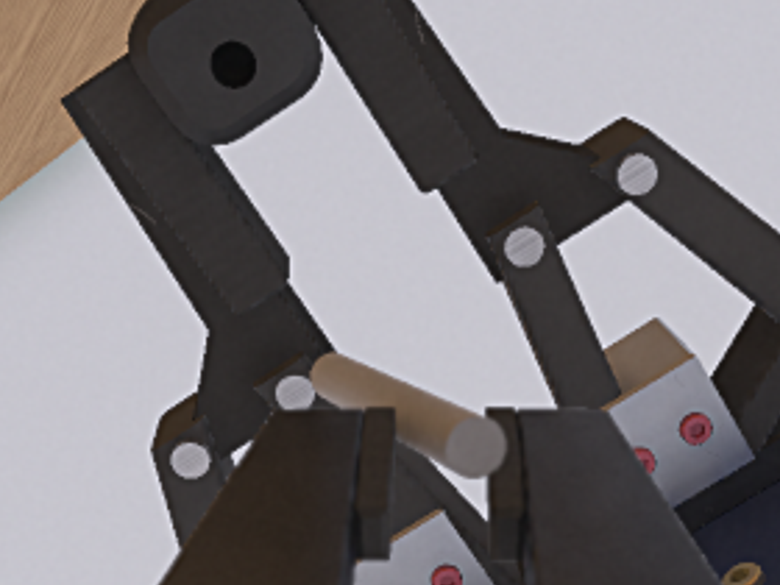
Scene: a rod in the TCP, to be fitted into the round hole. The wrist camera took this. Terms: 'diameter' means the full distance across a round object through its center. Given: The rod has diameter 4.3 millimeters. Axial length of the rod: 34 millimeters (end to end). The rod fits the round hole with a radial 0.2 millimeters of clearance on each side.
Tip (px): (333, 376)
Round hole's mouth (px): (233, 64)
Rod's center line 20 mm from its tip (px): (405, 412)
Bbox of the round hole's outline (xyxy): [209, 40, 256, 88]
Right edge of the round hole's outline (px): (256, 64)
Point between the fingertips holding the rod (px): (440, 428)

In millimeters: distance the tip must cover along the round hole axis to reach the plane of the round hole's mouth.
Unclear from nearly end-on: about 23 to 38 mm. A side view would settle it.
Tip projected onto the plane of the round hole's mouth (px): (317, 284)
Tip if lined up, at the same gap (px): (230, 114)
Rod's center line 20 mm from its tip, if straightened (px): (349, 469)

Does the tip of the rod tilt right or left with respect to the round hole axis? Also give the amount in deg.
13.2° left

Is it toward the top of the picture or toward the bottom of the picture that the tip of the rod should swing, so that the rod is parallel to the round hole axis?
Up

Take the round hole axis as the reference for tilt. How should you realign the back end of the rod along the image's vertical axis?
Tilt it down

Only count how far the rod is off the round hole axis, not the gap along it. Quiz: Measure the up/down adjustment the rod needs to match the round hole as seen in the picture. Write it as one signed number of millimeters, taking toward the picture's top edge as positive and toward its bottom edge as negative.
+23.9 mm
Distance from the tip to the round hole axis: 25.1 mm
